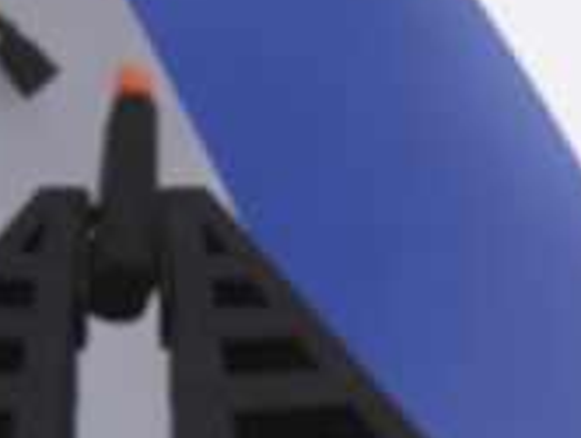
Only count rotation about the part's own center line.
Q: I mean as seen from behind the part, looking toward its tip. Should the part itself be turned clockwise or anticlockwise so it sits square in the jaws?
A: anticlockwise

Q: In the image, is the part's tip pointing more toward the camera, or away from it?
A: away
